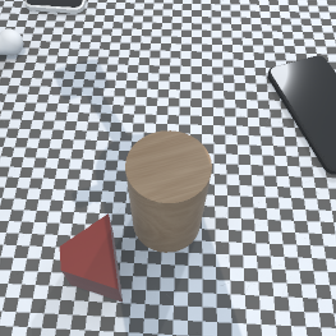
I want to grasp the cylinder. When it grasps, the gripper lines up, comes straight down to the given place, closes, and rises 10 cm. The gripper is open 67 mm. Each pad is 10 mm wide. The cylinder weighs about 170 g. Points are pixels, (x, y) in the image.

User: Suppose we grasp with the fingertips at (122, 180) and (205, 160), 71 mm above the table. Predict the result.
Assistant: It's held firmly, and lifts cleanly.
